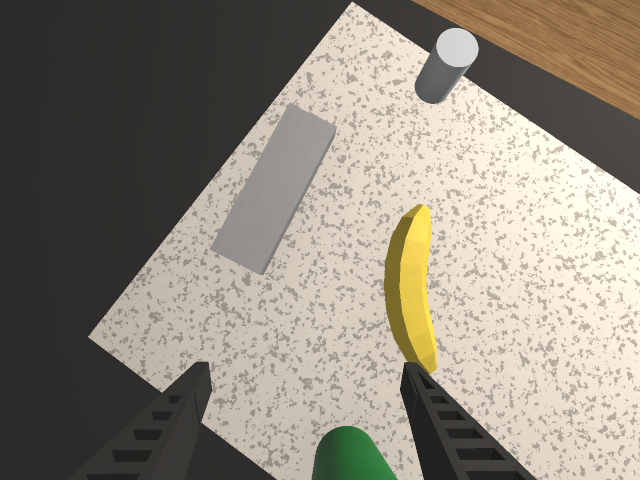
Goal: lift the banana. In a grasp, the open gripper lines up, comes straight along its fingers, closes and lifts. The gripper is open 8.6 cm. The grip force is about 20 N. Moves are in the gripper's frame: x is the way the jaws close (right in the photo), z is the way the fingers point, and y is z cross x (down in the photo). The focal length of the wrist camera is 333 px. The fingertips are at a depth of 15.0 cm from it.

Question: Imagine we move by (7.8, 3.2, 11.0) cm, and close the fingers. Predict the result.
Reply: It's held firmly, and lifts cleanly.
